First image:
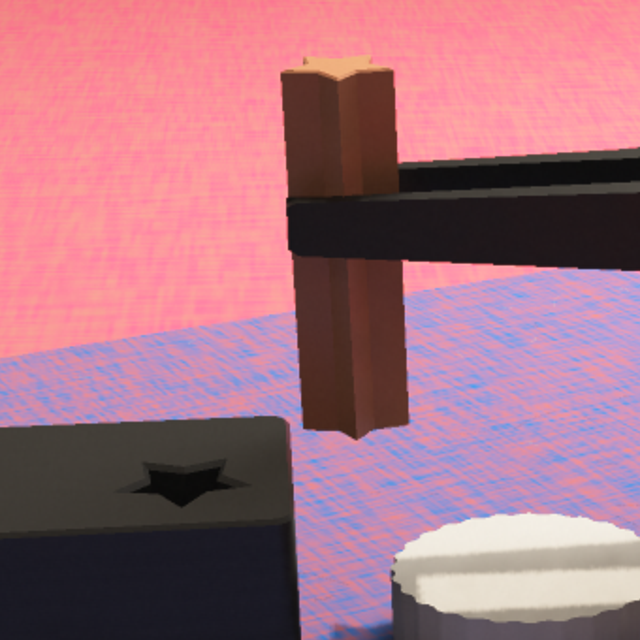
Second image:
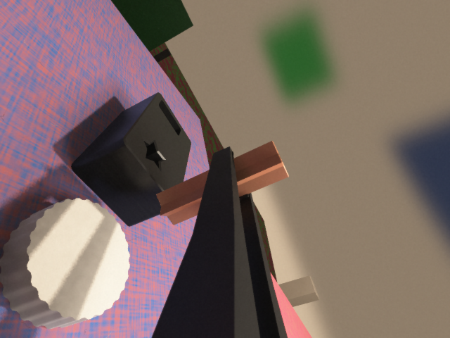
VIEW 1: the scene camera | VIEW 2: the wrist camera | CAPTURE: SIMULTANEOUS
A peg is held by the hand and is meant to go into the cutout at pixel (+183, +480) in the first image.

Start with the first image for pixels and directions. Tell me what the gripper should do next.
Shift the peg 32 mm left and 20 mm toward the camera. Then guide it straight in.
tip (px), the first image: [356, 422]
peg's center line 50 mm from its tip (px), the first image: [342, 165]
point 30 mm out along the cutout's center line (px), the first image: [171, 321]
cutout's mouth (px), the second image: [154, 153]
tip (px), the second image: [166, 207]
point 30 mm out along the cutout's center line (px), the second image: [195, 133]
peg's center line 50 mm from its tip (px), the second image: [247, 172]
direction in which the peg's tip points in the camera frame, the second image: [-0.89, 0.40, 0.22]
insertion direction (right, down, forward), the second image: [-0.90, 0.38, 0.22]
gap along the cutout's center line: 2 mm
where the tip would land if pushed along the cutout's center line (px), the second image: [163, 209]
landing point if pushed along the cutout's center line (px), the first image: [356, 433]
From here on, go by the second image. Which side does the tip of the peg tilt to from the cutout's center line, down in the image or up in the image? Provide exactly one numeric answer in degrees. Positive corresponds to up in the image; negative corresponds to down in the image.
-1
